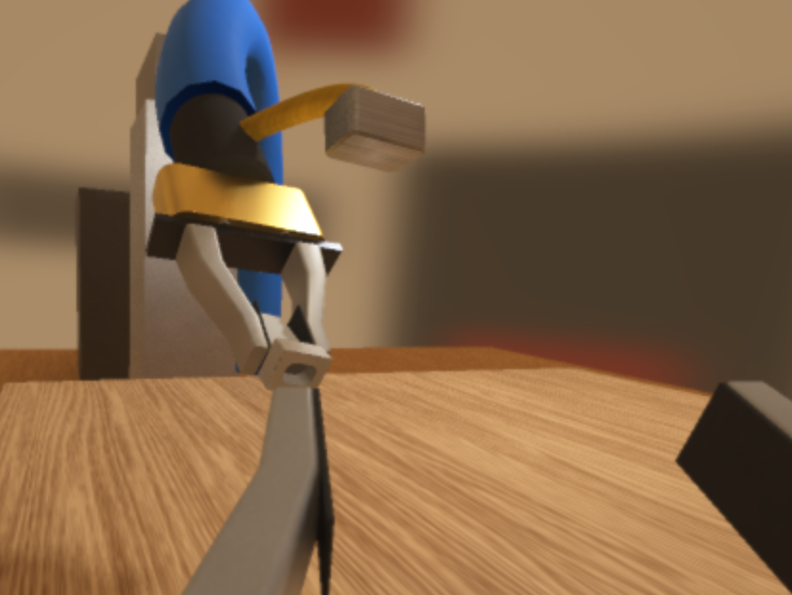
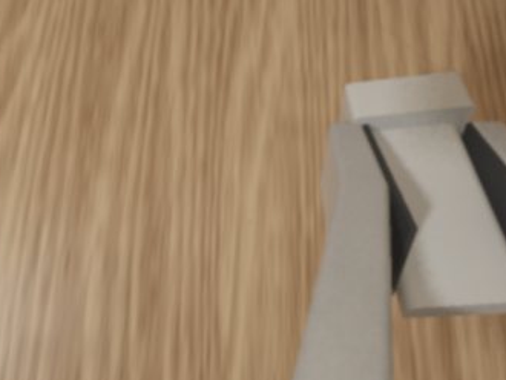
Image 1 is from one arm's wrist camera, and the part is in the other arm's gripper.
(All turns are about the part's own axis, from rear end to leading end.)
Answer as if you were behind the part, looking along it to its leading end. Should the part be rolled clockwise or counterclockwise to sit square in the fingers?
Clockwise
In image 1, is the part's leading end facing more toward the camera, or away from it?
Toward
